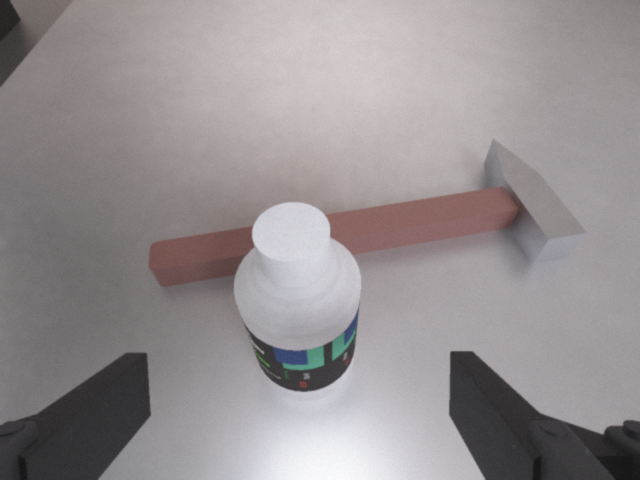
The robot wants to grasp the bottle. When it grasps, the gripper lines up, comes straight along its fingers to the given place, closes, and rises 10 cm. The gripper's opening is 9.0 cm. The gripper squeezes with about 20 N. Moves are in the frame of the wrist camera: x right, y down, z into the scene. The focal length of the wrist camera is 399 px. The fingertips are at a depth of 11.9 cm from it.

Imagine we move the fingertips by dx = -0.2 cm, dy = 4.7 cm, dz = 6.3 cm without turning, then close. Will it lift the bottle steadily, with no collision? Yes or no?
No

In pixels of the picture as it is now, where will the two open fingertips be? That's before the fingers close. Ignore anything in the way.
[202, 438] and [399, 438]
